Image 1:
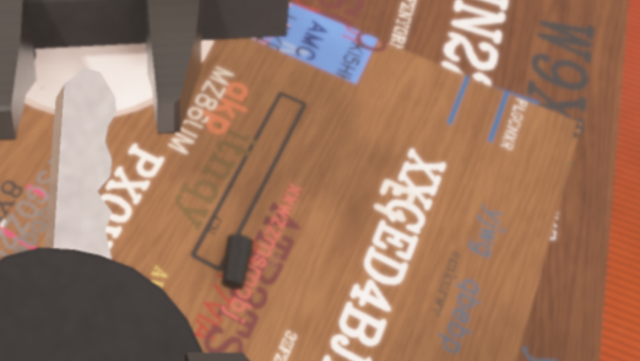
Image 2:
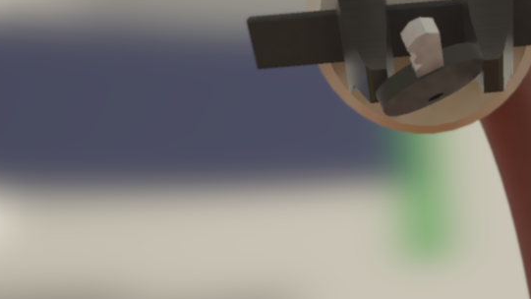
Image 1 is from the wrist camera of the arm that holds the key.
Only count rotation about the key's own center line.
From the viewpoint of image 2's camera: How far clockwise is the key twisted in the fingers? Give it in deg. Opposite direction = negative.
-20

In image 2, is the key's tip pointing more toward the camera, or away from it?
toward

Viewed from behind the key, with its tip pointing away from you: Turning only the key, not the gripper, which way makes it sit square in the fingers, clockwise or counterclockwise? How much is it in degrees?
counterclockwise, 20°

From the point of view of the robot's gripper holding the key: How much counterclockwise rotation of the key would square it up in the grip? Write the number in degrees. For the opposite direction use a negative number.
20
